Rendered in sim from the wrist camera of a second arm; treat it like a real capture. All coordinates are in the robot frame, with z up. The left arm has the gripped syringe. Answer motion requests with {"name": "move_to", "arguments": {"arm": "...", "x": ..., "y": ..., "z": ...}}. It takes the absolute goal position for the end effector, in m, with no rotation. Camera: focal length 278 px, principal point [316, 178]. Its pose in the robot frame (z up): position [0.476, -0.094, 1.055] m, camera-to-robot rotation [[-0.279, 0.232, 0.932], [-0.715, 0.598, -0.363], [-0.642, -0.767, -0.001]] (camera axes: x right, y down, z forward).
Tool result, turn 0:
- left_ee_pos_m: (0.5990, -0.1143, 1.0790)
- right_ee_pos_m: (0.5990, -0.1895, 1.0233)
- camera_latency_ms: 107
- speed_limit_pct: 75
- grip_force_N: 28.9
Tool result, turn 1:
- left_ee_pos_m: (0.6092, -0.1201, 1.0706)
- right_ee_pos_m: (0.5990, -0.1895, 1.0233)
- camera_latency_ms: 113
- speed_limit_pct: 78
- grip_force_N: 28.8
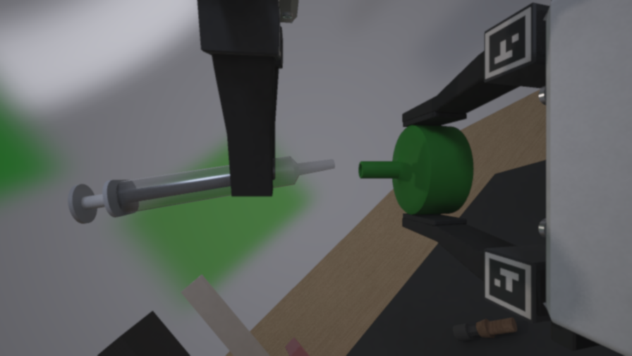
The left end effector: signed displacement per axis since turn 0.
(0.0102, -0.0058, -0.0084)
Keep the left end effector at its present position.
{"name": "move_to", "arguments": {"arm": "left", "x": 0.6092, "y": -0.1201, "z": 1.0706}}
